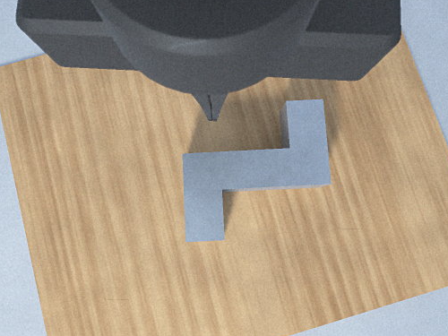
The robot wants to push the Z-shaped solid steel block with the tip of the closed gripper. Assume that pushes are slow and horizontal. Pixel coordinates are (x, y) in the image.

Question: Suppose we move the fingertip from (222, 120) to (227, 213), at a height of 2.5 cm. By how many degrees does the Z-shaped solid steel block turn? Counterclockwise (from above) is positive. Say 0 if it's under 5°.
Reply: 39
